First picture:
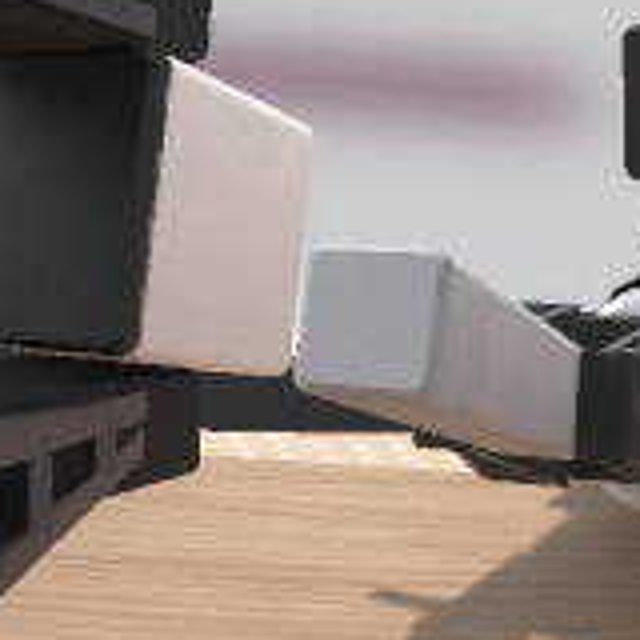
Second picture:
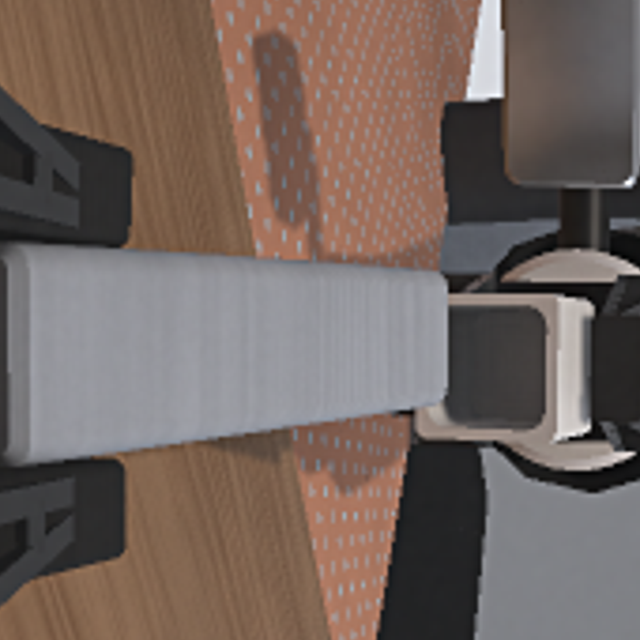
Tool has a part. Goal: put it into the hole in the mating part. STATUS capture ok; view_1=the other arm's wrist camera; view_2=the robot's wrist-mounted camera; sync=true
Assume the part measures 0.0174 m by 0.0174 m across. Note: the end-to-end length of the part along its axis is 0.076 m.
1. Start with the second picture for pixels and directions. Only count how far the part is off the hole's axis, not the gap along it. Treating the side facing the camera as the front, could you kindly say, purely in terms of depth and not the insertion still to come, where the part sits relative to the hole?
Behind it
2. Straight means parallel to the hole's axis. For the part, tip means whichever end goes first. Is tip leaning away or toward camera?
toward
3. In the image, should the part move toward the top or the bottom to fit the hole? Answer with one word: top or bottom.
bottom
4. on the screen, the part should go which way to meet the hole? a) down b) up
a
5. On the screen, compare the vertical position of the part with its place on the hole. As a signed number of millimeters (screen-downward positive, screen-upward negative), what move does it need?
+4.2 mm
